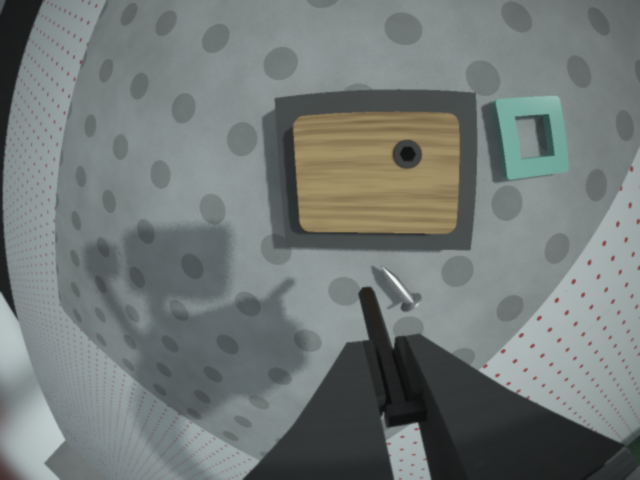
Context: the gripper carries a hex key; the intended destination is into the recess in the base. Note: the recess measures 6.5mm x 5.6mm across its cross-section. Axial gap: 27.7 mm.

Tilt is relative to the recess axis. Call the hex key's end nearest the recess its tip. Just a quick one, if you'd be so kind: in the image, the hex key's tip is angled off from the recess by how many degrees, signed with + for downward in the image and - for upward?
-5°
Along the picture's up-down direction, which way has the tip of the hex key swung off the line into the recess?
Upward
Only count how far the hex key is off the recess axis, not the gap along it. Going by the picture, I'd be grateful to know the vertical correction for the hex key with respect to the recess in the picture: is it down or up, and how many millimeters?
Up, 43 mm
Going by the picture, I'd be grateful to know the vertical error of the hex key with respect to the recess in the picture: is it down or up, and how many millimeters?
Down, 43 mm
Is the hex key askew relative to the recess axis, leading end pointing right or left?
Left
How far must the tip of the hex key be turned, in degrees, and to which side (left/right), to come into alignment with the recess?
13 degrees, right
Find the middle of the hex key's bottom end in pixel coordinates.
(366, 292)
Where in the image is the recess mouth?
(407, 154)
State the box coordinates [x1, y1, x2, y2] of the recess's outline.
[399, 146, 415, 161]
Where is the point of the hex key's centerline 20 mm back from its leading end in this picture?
(377, 333)
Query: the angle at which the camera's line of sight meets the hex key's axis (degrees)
36
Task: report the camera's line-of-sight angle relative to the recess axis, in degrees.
5
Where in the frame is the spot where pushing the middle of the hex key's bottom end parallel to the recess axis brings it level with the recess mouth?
(370, 259)
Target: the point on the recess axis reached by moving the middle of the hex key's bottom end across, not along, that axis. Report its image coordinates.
(416, 157)
